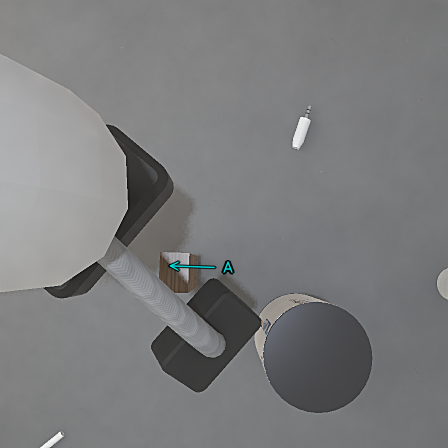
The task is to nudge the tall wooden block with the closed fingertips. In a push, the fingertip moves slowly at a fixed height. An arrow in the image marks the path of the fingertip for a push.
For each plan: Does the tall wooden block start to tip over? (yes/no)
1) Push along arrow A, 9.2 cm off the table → yes
